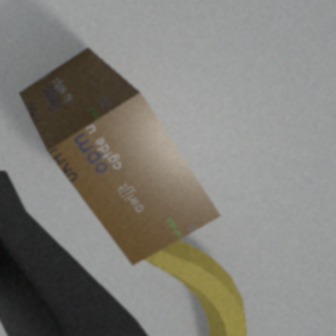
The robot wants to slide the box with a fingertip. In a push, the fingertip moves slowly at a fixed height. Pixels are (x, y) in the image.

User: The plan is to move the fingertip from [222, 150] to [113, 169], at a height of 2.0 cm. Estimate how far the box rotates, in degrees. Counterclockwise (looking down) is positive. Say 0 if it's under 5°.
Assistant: -40
